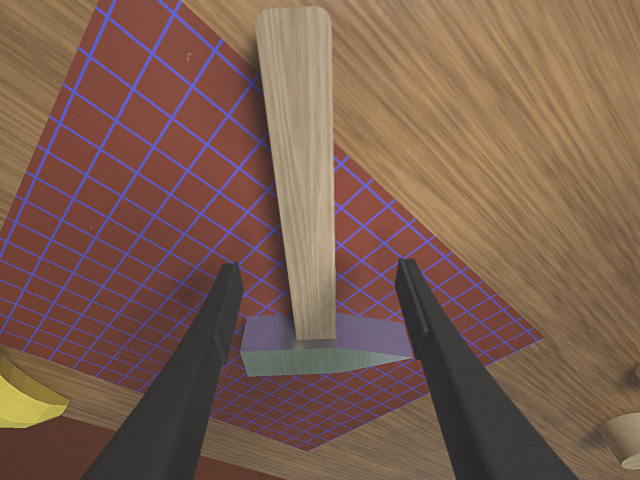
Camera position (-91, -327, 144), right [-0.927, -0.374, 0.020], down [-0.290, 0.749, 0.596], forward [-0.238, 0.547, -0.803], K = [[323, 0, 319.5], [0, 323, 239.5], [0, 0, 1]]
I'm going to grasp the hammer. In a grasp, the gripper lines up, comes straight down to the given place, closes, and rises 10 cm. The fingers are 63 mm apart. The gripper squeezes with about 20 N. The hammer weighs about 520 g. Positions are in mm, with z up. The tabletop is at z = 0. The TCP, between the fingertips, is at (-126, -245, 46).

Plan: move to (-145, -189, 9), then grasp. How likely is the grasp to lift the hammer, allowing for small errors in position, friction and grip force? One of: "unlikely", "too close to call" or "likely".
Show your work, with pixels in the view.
Open fingertips: (260, 305) and (364, 302)
Their height above the table: 9 mm
Way in: clear.
The fingers overlap it by 11 mm from their tips.
Width at the pads: 24 mm
Once gripped, the pads press on it head-on.
Weight: about 520 g
Center of mass: (311, 334), 24 mm horizontally from the middle of where it's gripped
The pads can hold that.
Answer: likely

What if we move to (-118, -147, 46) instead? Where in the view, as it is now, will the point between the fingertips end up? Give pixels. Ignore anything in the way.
(240, 389)

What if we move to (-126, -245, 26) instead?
(318, 243)

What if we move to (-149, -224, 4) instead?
(342, 259)
